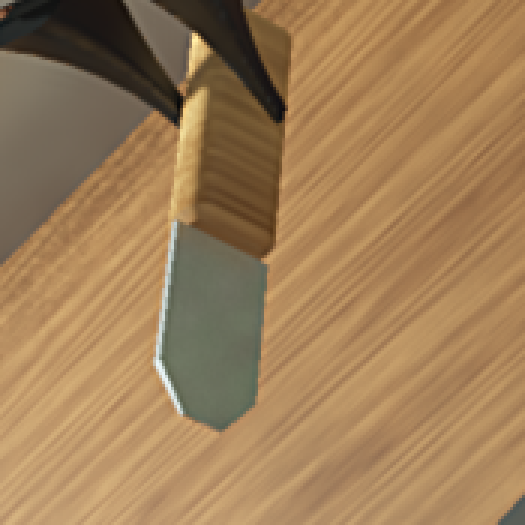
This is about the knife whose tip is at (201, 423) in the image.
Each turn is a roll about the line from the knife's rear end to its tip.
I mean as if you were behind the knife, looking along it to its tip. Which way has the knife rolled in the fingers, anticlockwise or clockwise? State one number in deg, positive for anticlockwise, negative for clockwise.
-17.1

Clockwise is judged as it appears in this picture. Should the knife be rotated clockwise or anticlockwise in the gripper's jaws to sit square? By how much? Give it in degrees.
clockwise, 17.1°

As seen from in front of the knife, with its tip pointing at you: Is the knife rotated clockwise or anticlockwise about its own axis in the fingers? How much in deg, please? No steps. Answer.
anticlockwise, 17.1°
